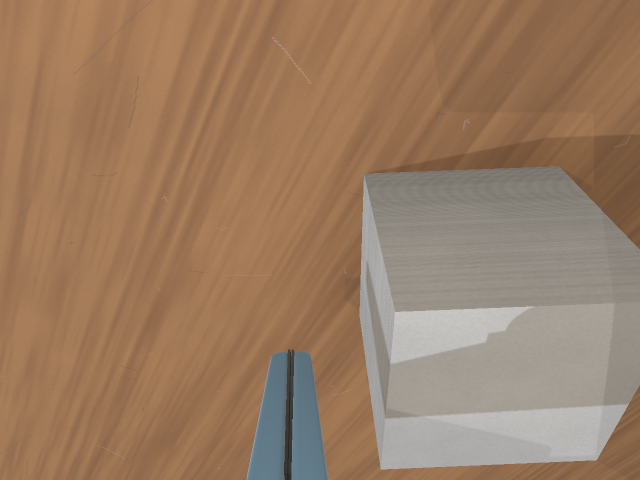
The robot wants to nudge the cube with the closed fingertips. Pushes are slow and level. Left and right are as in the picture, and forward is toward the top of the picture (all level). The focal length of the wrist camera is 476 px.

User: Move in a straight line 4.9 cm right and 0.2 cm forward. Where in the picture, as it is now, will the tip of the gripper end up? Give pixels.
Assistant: (479, 351)

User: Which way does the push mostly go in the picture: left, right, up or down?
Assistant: right

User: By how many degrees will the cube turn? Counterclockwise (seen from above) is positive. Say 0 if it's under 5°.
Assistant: 0

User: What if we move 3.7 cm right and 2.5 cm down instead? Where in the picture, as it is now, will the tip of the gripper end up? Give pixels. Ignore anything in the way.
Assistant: (414, 294)

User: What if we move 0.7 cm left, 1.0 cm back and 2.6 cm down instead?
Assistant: (272, 319)

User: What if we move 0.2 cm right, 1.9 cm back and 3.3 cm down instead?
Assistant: (300, 321)

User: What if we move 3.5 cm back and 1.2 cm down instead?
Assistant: (296, 406)

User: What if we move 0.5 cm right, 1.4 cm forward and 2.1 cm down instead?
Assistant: (309, 270)

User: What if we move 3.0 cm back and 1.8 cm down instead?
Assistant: (295, 380)
